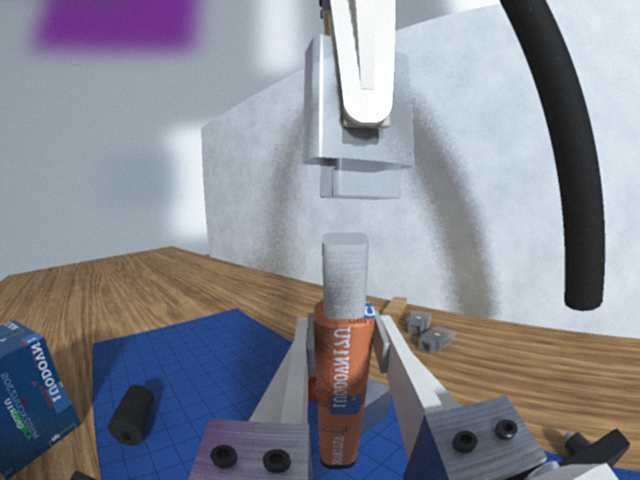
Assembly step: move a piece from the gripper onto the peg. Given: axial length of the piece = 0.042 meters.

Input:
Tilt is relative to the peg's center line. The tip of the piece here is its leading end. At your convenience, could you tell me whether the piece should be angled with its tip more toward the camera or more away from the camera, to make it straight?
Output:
Away

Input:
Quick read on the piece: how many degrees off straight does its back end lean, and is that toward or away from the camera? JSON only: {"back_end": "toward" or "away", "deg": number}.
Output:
{"back_end": "away", "deg": 17}

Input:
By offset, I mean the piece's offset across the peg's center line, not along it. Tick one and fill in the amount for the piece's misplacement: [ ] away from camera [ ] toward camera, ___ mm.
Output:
Away from camera, 1.6 mm

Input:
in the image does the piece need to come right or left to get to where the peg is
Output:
left

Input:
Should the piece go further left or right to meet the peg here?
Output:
left

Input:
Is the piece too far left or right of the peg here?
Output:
right
